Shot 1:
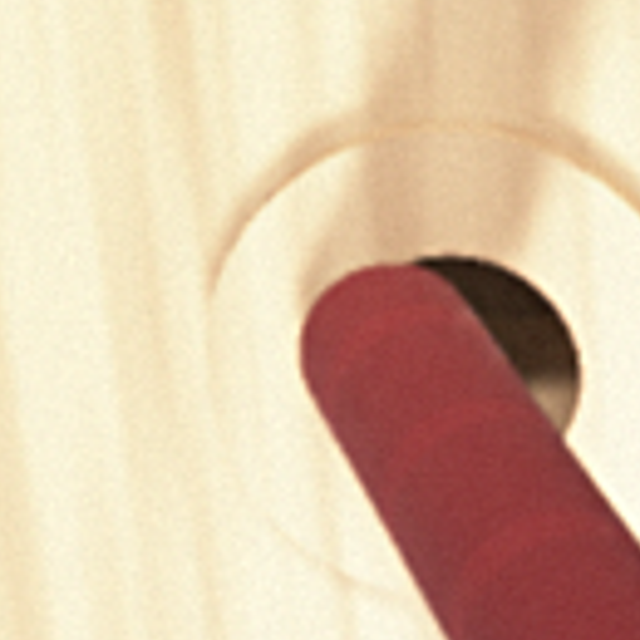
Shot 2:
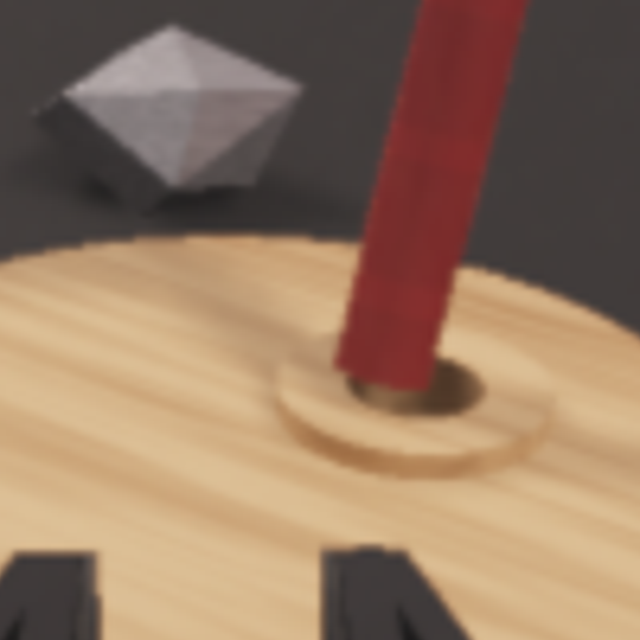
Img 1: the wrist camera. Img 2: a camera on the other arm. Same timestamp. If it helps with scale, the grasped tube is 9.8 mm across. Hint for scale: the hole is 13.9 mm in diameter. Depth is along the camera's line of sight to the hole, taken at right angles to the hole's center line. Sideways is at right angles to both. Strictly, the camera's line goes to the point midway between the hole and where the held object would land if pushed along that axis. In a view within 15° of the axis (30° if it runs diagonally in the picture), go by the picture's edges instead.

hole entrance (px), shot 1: (456, 374)
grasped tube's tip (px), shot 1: (387, 349)
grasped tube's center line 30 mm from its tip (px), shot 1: (520, 556)
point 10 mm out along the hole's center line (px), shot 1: (436, 439)
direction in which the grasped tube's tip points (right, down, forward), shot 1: [-0.37, -0.39, 0.85]
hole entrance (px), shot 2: (416, 385)
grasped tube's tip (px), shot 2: (380, 376)
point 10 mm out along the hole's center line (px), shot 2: (422, 294)
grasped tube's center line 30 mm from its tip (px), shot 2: (455, 77)
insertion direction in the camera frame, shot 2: [-0.05, 0.89, 0.45]
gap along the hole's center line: 1.7 mm
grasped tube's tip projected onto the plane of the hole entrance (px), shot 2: (379, 391)
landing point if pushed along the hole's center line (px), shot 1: (391, 338)

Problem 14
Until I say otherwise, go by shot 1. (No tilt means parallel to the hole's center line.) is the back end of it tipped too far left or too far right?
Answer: right

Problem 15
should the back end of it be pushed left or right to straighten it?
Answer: left

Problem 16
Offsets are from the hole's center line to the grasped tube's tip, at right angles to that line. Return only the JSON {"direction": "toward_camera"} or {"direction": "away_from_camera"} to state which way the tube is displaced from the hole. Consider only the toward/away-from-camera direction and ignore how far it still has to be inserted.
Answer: {"direction": "toward_camera"}

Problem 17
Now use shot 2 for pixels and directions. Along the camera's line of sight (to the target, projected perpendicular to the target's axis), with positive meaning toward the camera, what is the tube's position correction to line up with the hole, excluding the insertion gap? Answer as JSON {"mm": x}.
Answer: {"mm": -1.9}

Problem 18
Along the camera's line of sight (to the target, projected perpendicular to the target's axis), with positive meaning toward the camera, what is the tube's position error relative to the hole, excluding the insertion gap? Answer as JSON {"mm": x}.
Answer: {"mm": 1.9}
